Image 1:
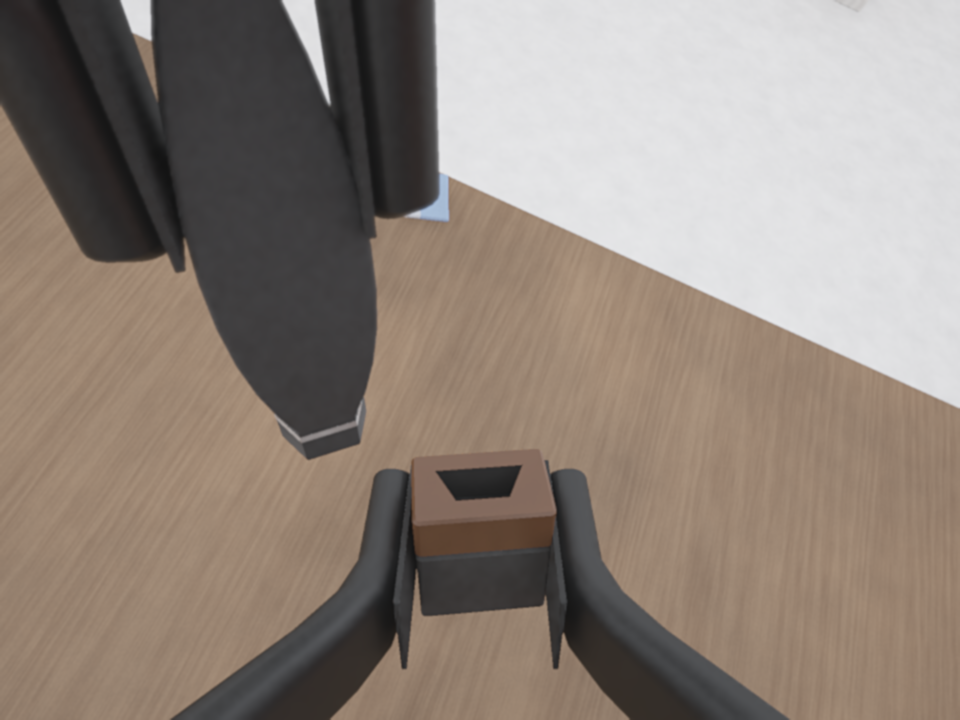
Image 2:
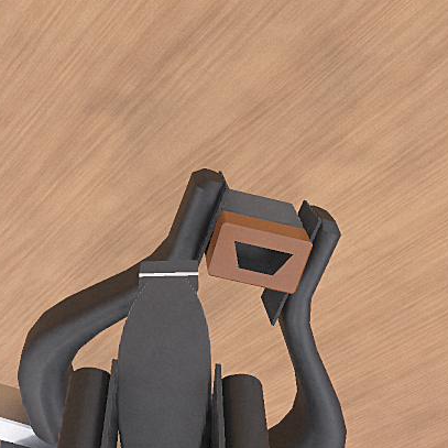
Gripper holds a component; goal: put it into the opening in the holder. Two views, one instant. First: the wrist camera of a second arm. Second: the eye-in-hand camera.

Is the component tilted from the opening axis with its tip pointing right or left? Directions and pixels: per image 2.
Right
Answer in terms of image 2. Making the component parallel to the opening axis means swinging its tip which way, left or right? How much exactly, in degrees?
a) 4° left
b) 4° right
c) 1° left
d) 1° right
a
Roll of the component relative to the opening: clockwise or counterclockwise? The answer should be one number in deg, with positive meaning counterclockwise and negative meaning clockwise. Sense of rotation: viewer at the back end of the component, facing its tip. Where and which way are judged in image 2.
17
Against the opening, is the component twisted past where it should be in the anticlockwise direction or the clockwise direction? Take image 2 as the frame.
anticlockwise
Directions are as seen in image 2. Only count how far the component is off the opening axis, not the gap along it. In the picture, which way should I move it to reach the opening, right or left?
right
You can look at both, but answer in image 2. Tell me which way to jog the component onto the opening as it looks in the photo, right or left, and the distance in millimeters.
Right, 17.8 millimeters
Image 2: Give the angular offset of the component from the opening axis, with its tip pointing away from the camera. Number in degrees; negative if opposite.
-9
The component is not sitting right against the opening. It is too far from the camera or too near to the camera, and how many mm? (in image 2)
Too near to the camera, by 7.1 mm.
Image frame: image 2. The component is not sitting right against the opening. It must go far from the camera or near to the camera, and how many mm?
Far from the camera, by 7.1 mm.
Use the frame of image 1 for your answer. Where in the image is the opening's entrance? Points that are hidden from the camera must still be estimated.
(480, 483)
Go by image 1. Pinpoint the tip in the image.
(330, 438)
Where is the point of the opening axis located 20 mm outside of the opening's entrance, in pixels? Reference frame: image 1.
(482, 373)
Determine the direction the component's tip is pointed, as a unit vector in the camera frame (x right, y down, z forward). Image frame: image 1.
[-0.03, 0.66, 0.75]
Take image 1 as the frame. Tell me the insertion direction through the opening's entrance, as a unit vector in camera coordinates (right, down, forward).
[-0.01, 0.78, 0.62]
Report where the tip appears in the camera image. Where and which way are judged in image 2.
(169, 269)
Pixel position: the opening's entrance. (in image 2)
(259, 259)
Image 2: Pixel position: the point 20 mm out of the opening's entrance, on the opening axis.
(274, 306)
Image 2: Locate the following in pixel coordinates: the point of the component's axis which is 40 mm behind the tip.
(163, 432)
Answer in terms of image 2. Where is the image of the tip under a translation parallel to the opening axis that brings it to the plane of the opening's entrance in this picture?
(168, 244)
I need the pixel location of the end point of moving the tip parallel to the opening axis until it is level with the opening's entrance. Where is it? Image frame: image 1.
(341, 499)
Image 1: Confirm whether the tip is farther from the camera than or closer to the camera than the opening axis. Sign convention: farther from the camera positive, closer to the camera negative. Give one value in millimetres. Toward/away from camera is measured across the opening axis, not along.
-0.3
